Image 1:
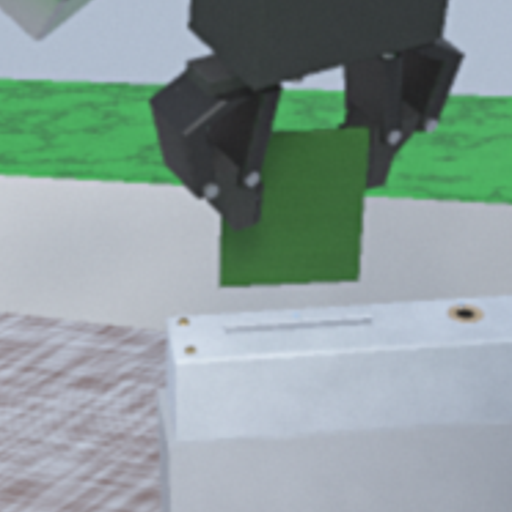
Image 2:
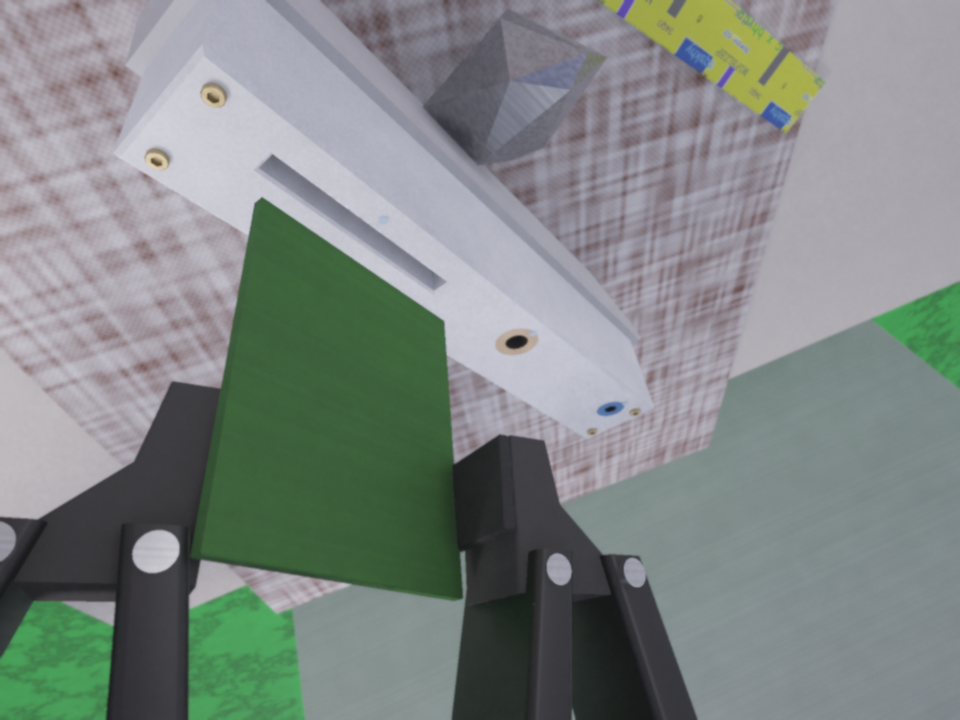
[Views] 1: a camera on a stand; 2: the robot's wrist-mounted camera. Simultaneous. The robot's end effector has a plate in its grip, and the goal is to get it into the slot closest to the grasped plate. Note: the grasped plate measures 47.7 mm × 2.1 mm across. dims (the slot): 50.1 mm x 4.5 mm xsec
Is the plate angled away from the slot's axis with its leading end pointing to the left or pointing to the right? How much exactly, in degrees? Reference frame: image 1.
Left, 1°

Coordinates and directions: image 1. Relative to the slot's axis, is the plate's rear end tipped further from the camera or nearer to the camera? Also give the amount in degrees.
Nearer, 3°

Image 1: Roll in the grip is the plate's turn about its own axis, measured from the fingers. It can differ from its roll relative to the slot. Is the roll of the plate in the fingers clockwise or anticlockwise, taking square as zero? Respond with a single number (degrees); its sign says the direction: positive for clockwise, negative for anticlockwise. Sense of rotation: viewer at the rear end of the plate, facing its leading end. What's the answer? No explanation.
+25

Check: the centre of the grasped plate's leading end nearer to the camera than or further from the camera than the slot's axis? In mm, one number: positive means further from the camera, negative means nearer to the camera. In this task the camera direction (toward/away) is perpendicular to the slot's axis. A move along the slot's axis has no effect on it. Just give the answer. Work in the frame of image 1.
+1.9

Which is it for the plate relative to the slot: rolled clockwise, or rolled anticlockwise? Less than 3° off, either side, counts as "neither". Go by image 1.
neither

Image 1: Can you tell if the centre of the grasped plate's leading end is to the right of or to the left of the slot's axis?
Left

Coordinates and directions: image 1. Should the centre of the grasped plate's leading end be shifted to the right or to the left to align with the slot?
Right
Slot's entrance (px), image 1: [298, 324]
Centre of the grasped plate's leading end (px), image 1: [289, 283]
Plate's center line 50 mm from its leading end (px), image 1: [294, 156]
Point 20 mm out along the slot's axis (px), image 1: [300, 273]
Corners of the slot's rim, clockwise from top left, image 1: [224, 325], [370, 316], [372, 323], [226, 332]
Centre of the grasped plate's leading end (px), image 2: [362, 269]
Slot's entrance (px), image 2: [364, 234]
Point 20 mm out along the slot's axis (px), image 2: [366, 302]
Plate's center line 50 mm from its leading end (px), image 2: [355, 518]
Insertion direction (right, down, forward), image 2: [-0.13, -0.80, 0.58]
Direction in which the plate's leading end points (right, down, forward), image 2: [-0.09, -0.83, 0.55]
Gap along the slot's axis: 14.8 mm
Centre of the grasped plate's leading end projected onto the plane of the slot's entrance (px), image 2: [361, 219]
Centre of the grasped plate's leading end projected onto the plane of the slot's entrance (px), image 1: [288, 321]
